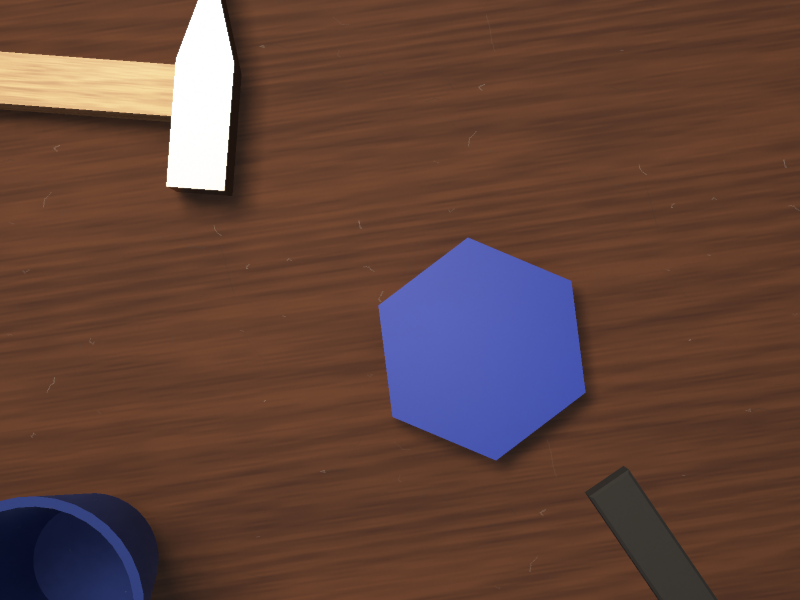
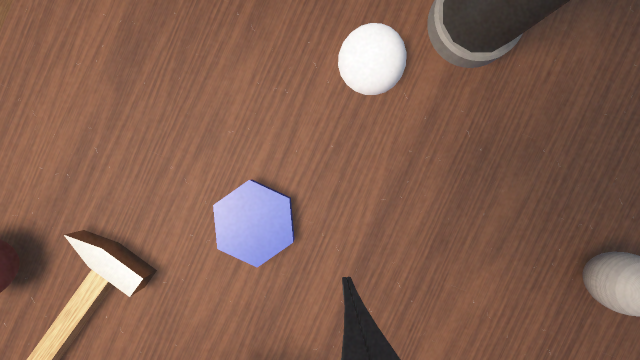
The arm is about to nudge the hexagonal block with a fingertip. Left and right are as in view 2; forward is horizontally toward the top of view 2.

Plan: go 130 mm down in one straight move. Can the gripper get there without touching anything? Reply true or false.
true
